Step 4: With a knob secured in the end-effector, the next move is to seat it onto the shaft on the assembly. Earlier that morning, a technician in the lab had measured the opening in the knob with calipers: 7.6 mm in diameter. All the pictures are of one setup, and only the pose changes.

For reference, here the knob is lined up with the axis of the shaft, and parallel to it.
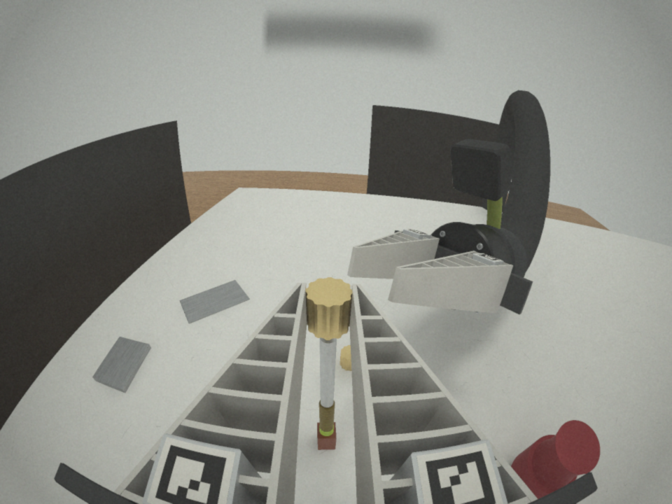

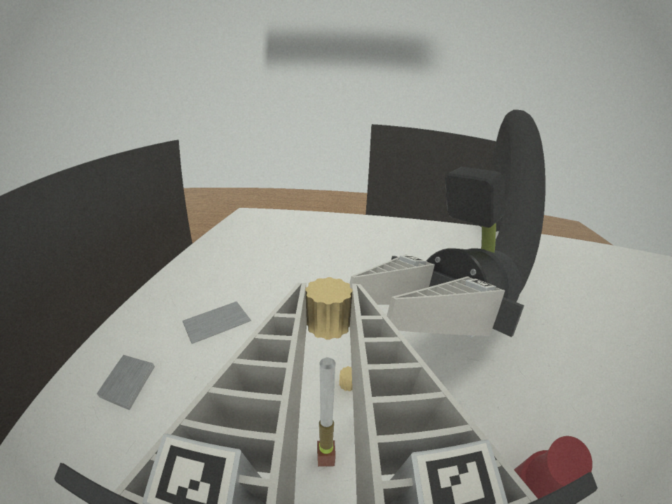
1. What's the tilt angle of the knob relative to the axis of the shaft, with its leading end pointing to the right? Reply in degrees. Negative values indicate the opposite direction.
0
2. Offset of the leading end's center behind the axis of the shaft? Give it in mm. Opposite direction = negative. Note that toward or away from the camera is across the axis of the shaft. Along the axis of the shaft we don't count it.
0
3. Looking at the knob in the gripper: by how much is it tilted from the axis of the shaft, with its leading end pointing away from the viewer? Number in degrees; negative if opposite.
0
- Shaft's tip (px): [327, 361]

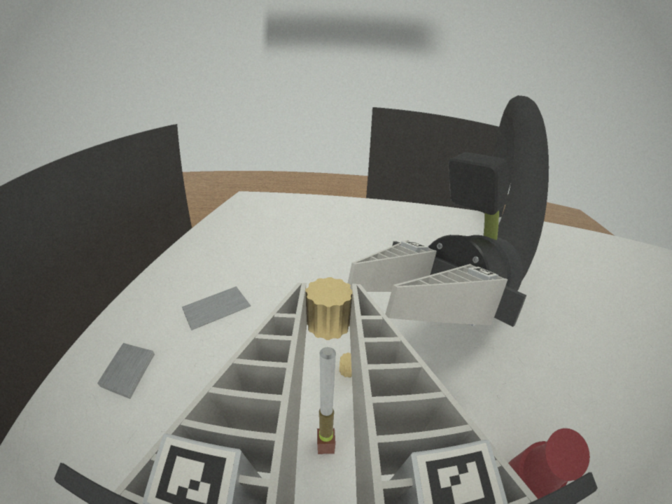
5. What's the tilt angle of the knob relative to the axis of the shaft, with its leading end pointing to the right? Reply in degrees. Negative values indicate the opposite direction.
0
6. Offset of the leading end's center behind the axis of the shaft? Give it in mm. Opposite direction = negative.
0
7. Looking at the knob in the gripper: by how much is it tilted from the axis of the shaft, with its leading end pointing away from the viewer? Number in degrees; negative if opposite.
0
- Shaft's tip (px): [327, 351]

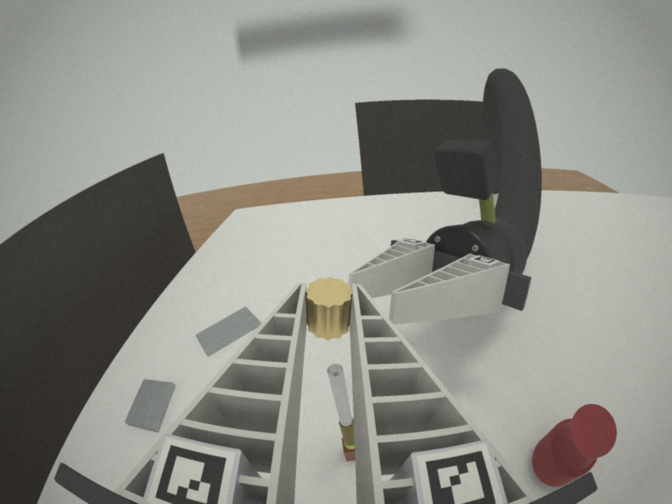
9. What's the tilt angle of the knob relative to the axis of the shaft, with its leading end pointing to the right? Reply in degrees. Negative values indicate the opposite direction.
-8
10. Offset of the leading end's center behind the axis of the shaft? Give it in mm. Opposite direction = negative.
+5
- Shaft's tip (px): [334, 368]

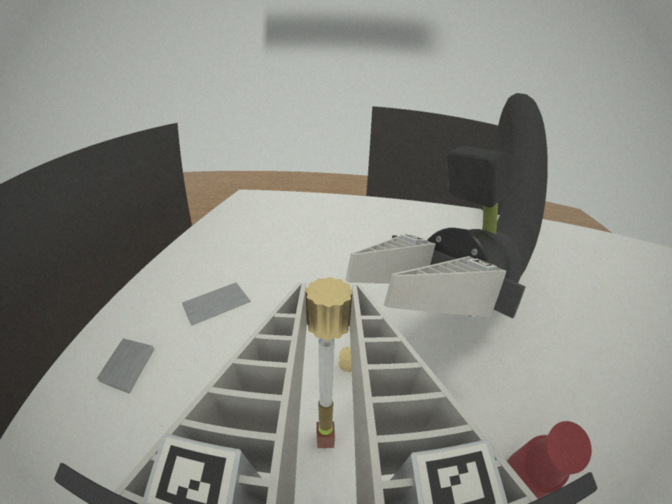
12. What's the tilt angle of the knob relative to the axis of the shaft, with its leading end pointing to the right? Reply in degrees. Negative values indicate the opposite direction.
0
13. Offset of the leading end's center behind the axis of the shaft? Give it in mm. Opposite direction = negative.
-4
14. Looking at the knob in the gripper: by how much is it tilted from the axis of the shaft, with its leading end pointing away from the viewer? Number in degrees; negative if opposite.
0
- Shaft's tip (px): [326, 338]

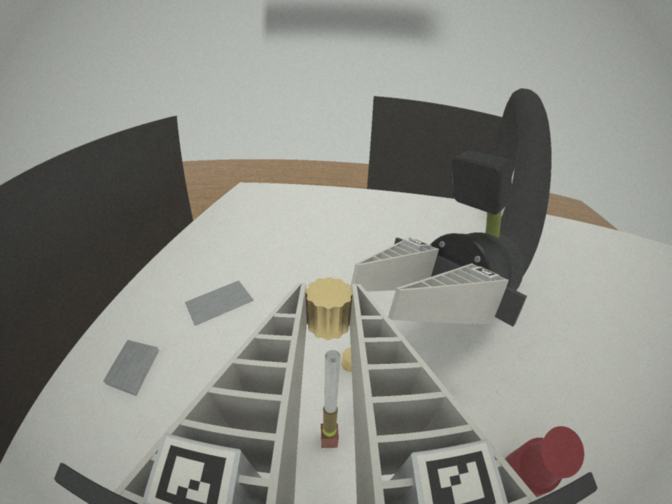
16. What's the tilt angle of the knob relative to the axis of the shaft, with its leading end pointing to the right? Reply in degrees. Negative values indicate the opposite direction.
0
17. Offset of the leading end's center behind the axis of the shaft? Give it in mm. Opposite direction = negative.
0
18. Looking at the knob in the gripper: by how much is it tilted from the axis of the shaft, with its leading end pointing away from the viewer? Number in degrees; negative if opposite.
0
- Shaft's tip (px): [332, 354]

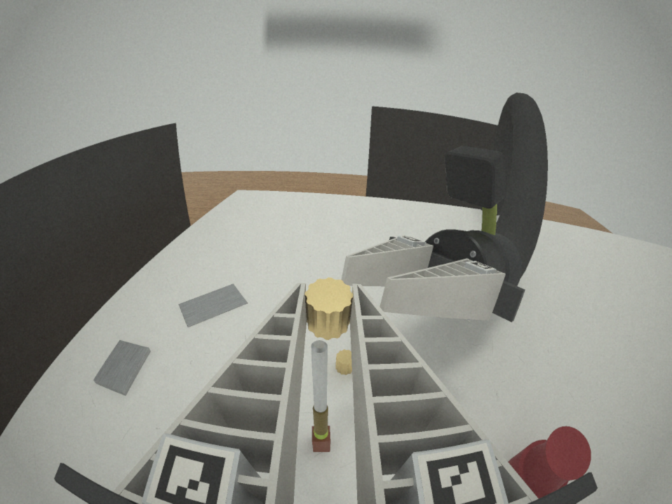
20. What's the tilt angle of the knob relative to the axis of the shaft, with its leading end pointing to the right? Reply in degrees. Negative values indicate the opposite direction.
0
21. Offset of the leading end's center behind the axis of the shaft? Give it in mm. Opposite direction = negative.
+1
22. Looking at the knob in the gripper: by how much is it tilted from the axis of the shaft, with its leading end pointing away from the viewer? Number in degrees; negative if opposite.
+9
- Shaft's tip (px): [319, 344]
